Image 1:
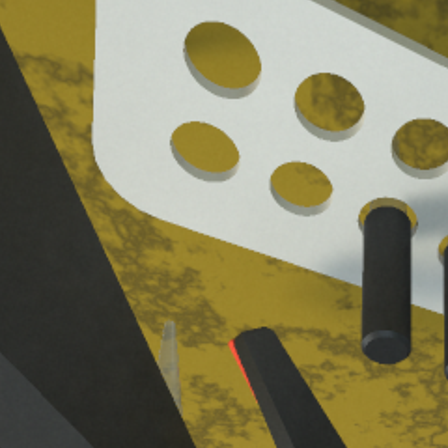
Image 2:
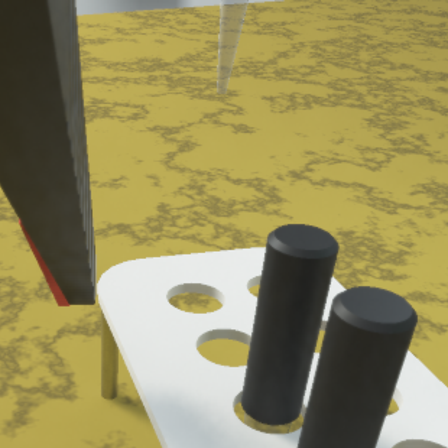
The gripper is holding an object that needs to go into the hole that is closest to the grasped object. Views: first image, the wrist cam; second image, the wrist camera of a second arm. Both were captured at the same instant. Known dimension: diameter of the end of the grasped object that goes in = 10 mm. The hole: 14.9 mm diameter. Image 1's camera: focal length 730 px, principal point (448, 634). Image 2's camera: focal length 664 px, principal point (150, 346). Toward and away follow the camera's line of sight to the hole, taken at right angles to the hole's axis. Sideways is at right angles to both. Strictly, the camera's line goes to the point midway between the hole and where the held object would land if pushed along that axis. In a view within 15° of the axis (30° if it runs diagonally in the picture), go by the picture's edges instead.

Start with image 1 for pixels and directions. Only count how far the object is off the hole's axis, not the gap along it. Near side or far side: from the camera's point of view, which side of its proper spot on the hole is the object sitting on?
Near side

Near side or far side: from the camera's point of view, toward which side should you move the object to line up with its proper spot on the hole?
Far side

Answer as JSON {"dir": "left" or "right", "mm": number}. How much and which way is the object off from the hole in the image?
{"dir": "left", "mm": 3.2}

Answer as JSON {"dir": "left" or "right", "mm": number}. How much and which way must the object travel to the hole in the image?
{"dir": "right", "mm": 3.2}

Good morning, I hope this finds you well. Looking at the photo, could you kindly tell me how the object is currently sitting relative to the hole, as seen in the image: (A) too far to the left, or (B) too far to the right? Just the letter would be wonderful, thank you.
A

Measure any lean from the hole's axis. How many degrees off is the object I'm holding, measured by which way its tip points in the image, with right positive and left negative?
-3°

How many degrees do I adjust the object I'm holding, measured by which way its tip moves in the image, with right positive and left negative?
3°
